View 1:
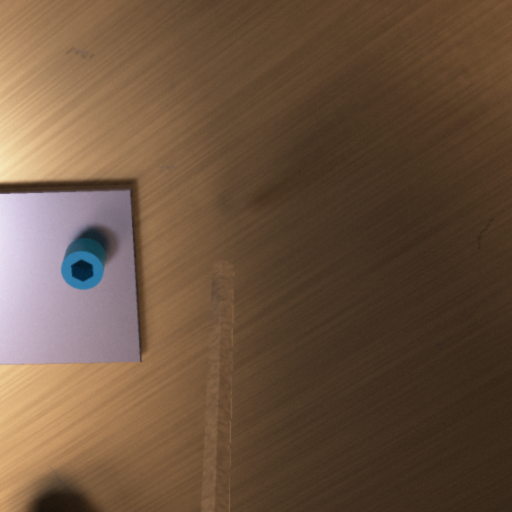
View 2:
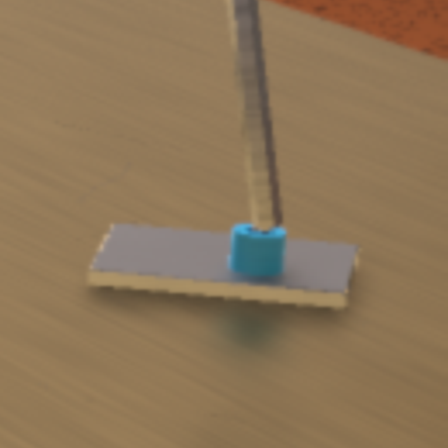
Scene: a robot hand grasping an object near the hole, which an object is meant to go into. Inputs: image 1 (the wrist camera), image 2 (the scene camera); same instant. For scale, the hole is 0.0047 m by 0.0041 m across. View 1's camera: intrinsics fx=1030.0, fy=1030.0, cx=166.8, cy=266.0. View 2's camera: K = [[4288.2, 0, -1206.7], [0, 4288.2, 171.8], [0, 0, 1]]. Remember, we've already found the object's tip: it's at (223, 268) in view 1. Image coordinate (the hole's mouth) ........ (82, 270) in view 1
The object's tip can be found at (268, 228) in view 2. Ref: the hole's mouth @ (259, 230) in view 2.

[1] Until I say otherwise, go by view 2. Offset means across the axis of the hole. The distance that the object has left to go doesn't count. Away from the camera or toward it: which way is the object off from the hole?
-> toward
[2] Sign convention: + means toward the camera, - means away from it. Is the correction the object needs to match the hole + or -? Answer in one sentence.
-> The correction is -.
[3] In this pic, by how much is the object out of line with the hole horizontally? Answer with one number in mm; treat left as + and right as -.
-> -1.2 mm
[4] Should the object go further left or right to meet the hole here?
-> left
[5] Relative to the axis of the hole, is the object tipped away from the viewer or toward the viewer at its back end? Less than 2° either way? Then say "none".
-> Away
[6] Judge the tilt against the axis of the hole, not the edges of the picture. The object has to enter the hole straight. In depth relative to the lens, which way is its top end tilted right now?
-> Away from the lens
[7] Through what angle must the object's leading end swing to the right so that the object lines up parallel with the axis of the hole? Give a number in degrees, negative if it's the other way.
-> -10
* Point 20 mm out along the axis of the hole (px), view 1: (69, 321)
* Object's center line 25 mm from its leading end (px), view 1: (220, 360)
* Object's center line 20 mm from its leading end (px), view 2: (252, 94)
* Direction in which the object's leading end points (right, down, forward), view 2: [0.15, 0.98, 0.12]
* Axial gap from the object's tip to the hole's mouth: 6.5 mm
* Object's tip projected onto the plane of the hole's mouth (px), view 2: (264, 271)
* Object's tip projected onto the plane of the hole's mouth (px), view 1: (222, 253)
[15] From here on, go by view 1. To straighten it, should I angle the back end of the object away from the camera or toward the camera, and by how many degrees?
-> Toward the camera, 11 degrees
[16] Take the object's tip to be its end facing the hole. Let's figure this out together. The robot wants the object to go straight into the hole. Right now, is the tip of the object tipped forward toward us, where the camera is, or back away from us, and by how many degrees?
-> Forward toward us, 11 degrees.
